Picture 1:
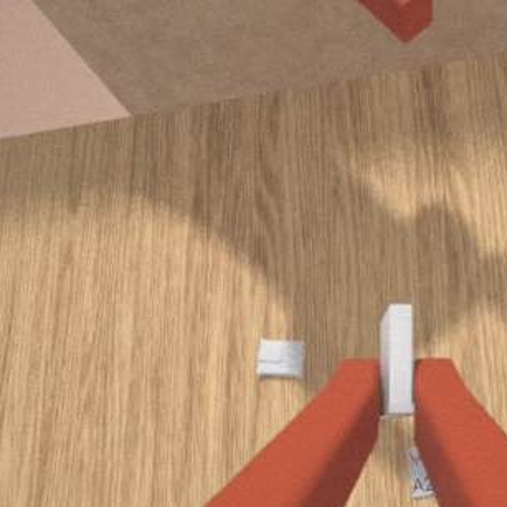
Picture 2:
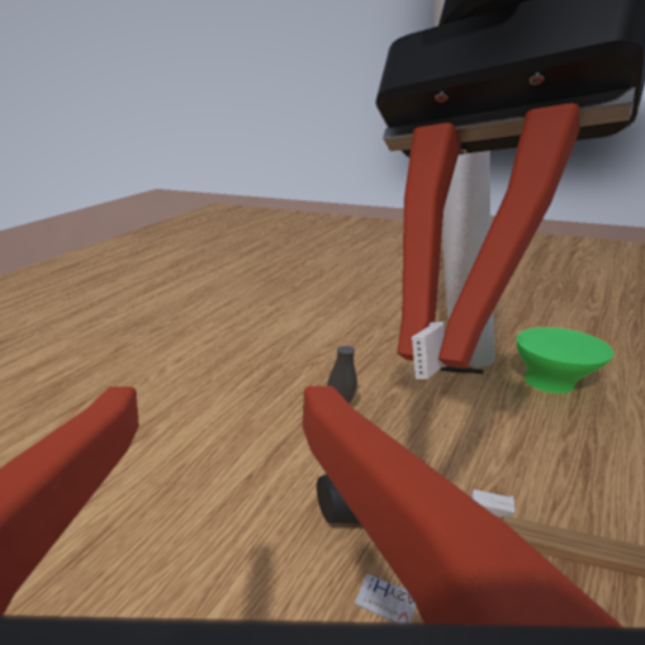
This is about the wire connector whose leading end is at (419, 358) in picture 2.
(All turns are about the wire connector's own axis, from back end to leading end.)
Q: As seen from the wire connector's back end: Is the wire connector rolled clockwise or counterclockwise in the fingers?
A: Clockwise

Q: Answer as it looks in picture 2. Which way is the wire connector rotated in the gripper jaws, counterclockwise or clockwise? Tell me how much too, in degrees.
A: Counterclockwise, 10°

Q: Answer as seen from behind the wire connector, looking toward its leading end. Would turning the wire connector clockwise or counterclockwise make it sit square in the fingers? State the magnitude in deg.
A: Counterclockwise, 10°
